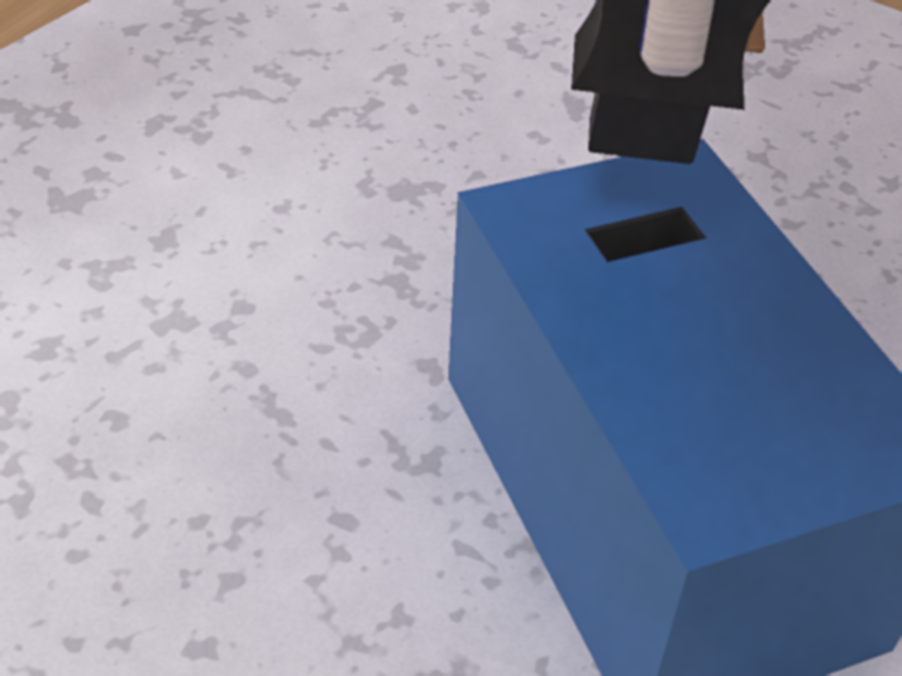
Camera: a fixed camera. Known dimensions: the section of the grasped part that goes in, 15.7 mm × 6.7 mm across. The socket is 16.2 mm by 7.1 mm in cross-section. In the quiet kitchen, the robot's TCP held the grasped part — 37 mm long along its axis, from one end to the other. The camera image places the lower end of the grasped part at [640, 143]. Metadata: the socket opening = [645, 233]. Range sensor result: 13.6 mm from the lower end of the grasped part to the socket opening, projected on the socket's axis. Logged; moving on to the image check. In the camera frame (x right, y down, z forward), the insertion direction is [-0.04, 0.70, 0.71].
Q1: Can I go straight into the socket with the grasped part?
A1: Not yet. Tilt the grasped part's rear end 3 degrees to the left and 8 degrees further from the camera, pivoting on its tip. Twist it 27 degrees anticlockwise, as seen from its rear end. Move the grasped part 3.2 mm to the right and 4.3 mm nearer to the camera. Then push it straight in.
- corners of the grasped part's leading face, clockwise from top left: [591, 122], [689, 133], [689, 164], [589, 152]
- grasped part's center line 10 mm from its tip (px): [652, 94]
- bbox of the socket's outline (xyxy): [588, 208, 702, 259]
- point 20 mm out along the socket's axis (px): [665, 128]
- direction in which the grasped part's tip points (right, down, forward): [-0.06, 0.58, 0.81]
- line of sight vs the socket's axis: 50 degrees
